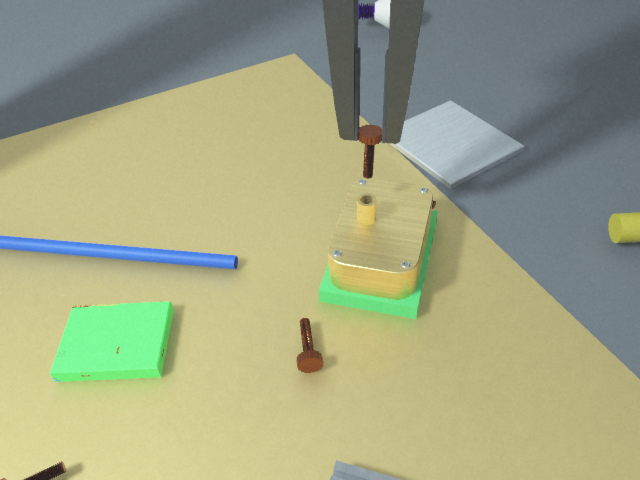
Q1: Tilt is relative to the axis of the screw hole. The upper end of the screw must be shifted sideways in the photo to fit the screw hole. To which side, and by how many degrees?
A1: Left, 3°
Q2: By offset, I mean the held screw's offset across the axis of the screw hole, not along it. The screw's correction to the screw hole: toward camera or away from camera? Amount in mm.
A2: Toward camera, 10.6 mm.
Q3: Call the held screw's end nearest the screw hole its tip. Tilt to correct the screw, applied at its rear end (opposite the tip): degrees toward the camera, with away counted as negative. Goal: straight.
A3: 5°
